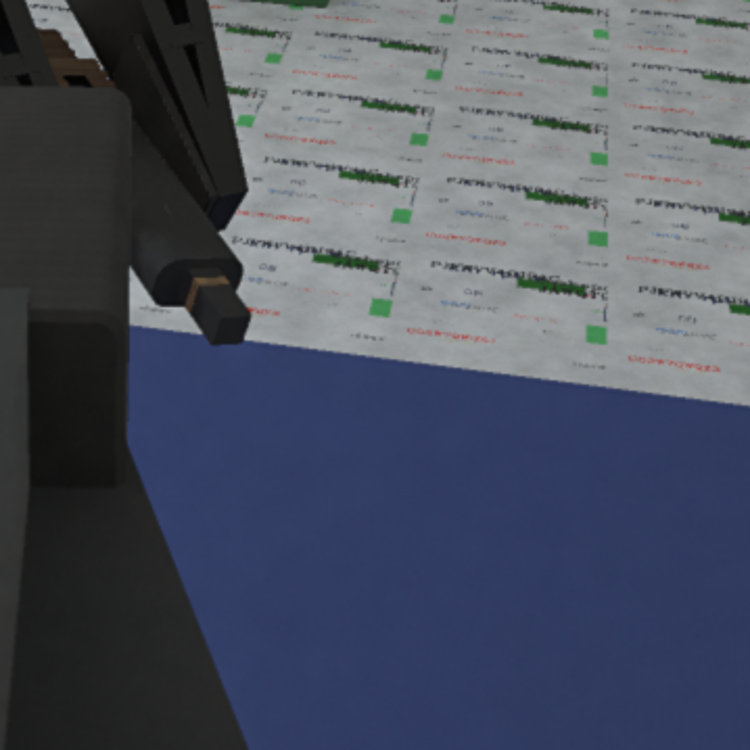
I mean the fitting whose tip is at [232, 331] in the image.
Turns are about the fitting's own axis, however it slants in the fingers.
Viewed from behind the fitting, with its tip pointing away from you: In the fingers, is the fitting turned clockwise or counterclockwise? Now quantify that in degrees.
10° counterclockwise
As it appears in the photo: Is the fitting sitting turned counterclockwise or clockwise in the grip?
clockwise
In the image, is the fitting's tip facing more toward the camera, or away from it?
toward
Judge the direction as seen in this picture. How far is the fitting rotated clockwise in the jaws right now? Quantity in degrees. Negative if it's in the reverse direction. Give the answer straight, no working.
10
